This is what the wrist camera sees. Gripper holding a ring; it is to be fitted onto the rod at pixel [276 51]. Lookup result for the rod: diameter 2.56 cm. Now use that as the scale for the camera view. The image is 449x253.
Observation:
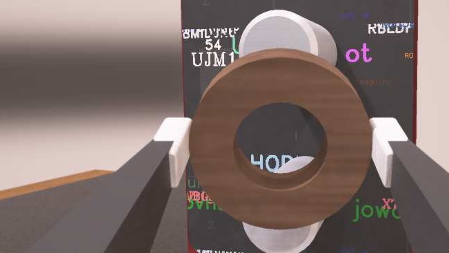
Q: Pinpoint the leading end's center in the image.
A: (280, 132)
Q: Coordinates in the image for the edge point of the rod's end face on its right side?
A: (310, 50)
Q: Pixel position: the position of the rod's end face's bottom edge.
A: (276, 85)
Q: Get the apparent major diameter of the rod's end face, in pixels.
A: 70 px
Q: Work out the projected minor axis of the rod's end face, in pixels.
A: 67 px
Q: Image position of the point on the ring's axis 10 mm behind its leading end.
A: (280, 144)
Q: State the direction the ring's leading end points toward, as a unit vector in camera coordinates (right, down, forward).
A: [0.00, -0.33, 0.95]
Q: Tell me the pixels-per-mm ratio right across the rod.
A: 3.1
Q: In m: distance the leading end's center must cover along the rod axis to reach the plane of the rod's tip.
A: Hard to tell when looking along the axis: probably 0.0010 to 0.0200 m. A side view would help.
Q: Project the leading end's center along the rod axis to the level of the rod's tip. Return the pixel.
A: (287, 129)
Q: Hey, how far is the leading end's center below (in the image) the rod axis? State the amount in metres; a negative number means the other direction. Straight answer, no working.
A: 0.0242
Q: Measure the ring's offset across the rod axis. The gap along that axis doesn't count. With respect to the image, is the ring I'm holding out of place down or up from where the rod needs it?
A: down
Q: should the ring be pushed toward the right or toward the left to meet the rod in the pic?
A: toward the left
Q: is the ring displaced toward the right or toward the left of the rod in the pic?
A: toward the right
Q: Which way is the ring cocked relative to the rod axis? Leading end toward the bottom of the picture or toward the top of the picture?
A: Up
